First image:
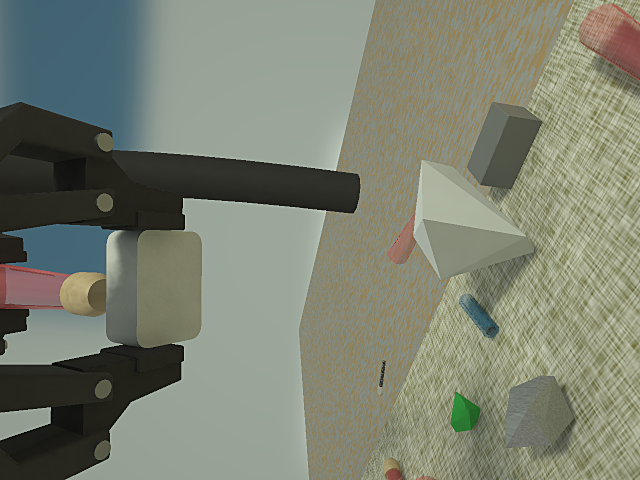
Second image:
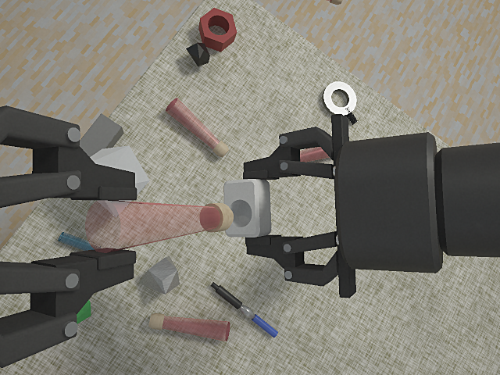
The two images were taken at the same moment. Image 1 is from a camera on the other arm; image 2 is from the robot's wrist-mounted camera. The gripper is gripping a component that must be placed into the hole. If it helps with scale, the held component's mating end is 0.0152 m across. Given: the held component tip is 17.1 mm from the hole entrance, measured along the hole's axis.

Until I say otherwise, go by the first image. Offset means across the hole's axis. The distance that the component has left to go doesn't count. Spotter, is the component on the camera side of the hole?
Yes
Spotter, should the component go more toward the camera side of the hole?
No
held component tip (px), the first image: (102, 295)
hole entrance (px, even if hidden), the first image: (137, 294)
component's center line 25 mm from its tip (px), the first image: (62, 291)
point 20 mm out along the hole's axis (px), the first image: (100, 291)
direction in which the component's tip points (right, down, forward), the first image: [0.84, -0.01, -0.55]
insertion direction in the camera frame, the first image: [0.84, 0.00, -0.55]
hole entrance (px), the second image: (240, 213)
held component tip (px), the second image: (225, 216)
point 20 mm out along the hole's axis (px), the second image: (220, 214)
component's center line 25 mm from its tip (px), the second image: (196, 219)
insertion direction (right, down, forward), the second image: [0.51, 0.02, 0.86]
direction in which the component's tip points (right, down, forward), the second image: [0.51, 0.02, 0.86]
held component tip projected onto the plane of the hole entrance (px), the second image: (241, 215)
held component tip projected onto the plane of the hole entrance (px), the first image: (134, 298)
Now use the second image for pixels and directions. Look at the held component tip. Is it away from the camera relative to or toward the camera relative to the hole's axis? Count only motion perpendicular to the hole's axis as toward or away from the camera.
toward
